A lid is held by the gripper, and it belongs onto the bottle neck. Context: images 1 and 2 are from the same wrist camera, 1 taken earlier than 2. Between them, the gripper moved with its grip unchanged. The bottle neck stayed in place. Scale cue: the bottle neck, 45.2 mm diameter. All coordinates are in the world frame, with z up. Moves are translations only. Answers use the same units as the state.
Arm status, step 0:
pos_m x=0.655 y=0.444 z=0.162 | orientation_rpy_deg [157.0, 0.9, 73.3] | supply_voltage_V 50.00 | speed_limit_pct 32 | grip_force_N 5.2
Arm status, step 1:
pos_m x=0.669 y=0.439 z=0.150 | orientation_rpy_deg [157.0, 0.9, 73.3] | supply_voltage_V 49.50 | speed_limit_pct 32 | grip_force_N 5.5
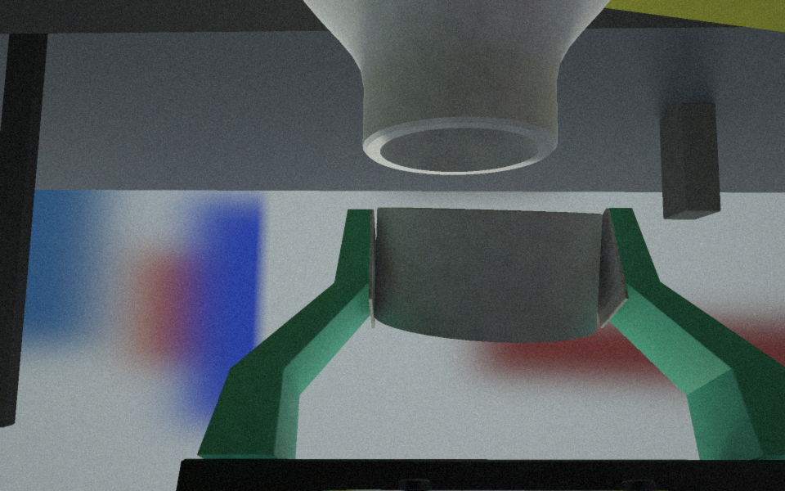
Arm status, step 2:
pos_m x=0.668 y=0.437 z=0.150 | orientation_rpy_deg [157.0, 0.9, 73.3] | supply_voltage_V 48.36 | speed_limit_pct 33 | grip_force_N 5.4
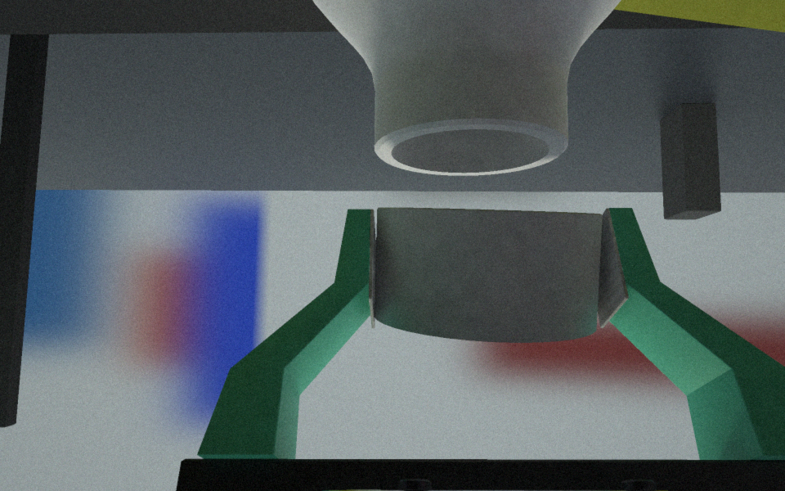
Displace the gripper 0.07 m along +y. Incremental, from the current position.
x=0.000 y=0.070 z=0.000

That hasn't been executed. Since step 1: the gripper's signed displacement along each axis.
x=-0.001 y=-0.002 z=0.000
